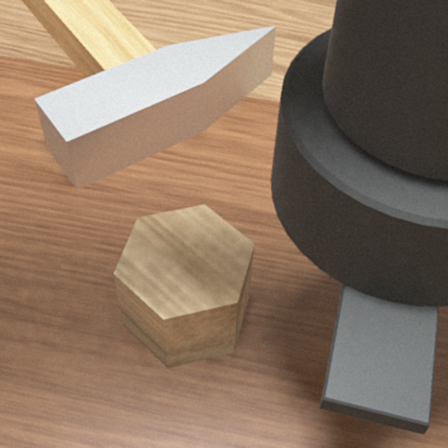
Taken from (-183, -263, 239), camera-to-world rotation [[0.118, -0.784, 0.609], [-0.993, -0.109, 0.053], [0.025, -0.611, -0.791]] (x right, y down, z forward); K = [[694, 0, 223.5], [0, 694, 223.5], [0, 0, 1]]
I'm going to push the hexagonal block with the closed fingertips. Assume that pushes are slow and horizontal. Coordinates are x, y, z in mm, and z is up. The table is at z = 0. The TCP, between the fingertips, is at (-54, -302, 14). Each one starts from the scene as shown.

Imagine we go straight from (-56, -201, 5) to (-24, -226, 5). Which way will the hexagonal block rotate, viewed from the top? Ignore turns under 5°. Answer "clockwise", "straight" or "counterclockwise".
clockwise

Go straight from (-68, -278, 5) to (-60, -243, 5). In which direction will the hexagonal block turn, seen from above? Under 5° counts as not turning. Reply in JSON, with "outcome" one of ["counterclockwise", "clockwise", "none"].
{"outcome": "clockwise"}

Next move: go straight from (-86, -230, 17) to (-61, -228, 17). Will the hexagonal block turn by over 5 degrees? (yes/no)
yes

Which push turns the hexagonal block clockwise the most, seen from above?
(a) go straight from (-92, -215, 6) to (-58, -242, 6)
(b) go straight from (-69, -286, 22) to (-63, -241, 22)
(b)

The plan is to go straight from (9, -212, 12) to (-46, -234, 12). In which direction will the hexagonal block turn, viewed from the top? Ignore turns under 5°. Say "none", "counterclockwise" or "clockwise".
counterclockwise

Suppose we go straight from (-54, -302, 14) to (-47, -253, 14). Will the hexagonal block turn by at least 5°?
No.

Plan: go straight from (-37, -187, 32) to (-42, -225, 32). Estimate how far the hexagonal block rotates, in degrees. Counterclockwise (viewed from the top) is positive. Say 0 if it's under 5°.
0

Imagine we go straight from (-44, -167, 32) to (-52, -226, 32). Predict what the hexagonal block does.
It slides, and turns counterclockwise by about 10° (seen from above).

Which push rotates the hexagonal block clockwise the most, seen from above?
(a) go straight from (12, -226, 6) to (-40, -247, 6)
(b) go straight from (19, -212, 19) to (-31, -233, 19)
(a)
